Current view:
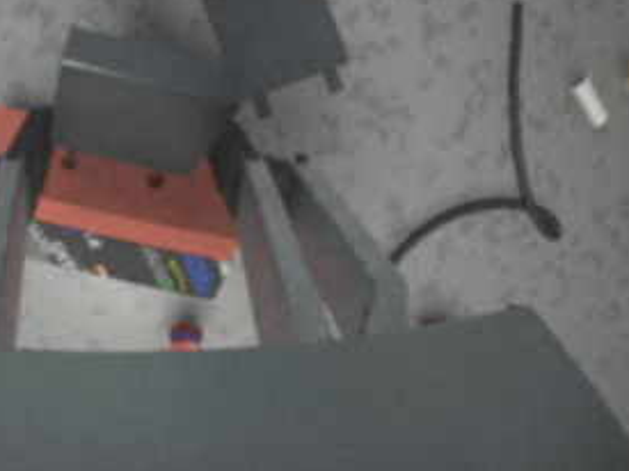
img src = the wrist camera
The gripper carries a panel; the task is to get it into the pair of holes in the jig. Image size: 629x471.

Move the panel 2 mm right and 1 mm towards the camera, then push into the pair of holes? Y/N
No. That move goes the wrong way. Tilt the panel's rear end 10.0° left and 2.8° away from the camera, pivoting on its leading end. Turn it 3.8° clockwise, as seen from its rear end. Move the panel 2 mm left and 1 mm towards the camera. Then slide it straight in.

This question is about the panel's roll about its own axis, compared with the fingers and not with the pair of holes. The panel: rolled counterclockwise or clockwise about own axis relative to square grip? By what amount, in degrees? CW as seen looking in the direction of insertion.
clockwise, 9.9°

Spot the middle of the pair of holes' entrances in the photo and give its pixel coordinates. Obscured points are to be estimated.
(112, 171)

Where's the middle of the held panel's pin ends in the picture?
(117, 157)

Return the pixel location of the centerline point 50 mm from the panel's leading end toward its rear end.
(145, 90)

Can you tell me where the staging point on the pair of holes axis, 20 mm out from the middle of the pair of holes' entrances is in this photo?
(111, 148)

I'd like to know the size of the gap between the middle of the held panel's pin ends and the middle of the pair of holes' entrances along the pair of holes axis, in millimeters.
10 mm

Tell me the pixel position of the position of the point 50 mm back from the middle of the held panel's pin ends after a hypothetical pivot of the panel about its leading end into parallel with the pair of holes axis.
(118, 83)

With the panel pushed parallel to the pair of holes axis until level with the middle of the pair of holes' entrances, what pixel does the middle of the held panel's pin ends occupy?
(117, 168)

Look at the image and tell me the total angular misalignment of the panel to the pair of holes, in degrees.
10.3°
